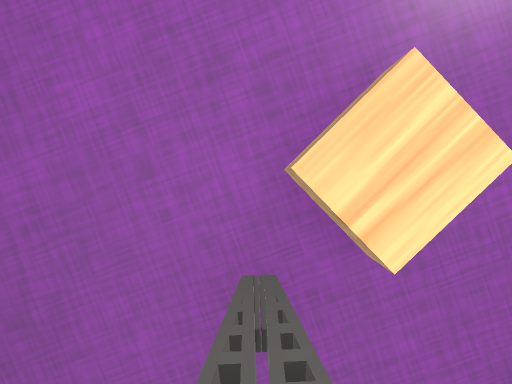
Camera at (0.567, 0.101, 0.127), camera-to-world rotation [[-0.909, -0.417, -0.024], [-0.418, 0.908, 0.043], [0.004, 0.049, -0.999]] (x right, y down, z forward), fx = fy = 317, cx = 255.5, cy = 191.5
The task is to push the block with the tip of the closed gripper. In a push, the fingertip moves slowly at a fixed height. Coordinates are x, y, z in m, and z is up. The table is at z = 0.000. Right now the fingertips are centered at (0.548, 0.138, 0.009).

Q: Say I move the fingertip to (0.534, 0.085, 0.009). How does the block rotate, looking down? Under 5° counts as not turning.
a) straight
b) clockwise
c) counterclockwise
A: b

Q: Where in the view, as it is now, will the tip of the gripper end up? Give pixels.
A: (352, 173)

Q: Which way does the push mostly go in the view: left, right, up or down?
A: up

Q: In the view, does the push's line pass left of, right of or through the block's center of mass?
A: Left of it
